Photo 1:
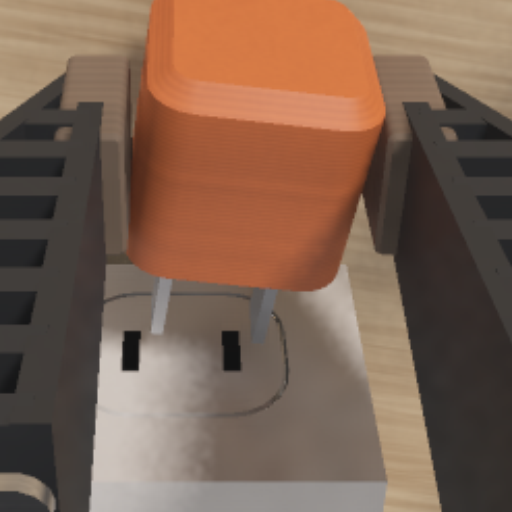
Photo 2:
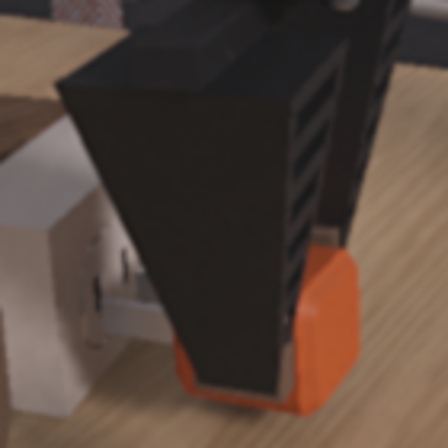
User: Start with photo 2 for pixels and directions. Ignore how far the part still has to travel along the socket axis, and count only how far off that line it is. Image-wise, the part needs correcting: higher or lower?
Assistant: Higher
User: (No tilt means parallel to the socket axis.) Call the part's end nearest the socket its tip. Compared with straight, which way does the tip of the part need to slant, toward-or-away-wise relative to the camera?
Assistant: Toward the camera
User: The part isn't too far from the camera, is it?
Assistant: No, it isn't.
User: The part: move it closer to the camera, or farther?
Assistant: Farther
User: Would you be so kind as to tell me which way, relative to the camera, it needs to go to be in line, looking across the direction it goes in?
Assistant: Away from the camera
